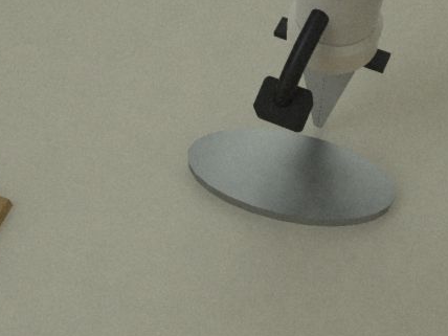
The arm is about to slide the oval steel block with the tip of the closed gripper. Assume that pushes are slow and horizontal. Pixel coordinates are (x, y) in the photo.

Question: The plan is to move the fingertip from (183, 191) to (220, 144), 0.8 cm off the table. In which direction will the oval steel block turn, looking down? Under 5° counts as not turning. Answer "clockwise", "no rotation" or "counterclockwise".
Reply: clockwise

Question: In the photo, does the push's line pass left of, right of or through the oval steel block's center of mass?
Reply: Left of it
